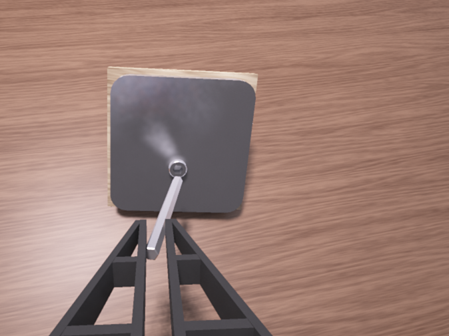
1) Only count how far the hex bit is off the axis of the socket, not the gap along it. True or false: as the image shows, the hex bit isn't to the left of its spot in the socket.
False
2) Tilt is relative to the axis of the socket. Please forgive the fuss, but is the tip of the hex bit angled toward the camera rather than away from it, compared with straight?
No
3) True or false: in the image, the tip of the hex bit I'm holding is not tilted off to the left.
True
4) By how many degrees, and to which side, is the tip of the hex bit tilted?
12° to the right
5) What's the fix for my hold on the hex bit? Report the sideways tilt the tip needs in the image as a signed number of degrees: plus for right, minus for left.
-12°
